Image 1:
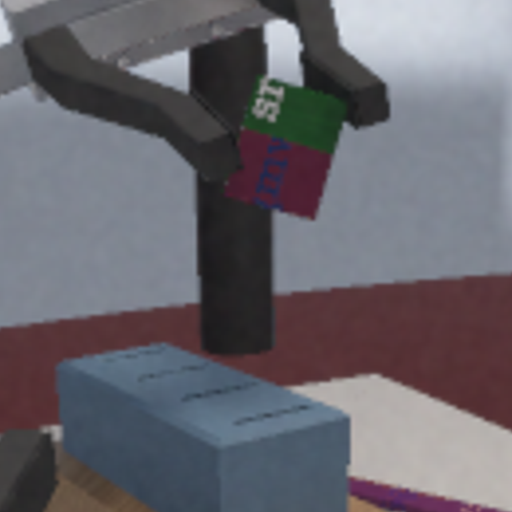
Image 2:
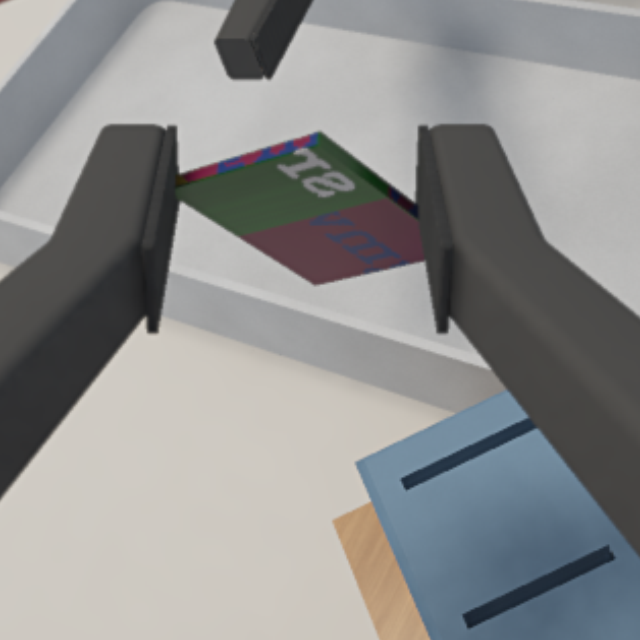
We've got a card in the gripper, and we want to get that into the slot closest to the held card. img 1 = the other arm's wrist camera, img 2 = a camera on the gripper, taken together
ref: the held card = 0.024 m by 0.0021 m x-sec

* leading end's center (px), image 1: x=268, y=207
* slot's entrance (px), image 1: x=273, y=414
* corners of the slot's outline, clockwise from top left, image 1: x=231, y=421, x=308, y=404, x=314, y=407, x=237, y=424
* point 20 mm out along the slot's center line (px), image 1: x=273, y=339
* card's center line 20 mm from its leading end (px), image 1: x=290, y=132
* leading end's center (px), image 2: x=387, y=263
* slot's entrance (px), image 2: x=470, y=452
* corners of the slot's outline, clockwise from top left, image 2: x=399, y=478, x=534, y=414, x=541, y=426, x=405, y=491
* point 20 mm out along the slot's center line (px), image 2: x=441, y=386
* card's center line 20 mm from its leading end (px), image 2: x=298, y=202
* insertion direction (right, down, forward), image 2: [0.31, 0.64, 0.70]
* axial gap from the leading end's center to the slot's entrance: 53.3 mm
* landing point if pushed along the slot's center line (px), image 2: x=474, y=460
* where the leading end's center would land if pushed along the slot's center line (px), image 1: x=269, y=412
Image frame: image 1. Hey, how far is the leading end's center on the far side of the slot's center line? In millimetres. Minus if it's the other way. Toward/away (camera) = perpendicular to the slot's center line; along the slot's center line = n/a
1.5
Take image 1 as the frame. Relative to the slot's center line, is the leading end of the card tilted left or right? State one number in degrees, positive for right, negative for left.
-15.9
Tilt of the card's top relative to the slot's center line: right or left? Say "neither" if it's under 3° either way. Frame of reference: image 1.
right
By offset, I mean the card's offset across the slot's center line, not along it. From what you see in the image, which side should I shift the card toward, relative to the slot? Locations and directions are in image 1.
The right
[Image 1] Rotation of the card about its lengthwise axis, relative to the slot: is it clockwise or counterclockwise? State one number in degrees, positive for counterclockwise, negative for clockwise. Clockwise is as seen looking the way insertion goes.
-29.9
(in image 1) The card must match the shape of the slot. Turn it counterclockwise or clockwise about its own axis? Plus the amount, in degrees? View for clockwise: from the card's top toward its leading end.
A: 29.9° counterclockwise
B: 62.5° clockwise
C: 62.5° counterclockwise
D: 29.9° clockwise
A
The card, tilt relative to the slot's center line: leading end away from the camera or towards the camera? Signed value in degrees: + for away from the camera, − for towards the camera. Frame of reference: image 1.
-14.0
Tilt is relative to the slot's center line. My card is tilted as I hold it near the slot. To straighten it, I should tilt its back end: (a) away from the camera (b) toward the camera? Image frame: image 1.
b
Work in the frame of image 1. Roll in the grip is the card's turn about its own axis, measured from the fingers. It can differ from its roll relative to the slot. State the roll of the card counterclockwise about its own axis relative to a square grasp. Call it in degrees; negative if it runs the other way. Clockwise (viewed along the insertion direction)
-6.5
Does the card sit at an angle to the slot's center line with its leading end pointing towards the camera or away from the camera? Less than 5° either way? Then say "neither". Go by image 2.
neither
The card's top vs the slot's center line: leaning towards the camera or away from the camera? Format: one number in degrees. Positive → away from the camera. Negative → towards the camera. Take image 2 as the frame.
-3.0
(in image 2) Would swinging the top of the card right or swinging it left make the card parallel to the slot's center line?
right
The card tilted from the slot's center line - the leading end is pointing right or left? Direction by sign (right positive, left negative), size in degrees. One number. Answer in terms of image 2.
20.8
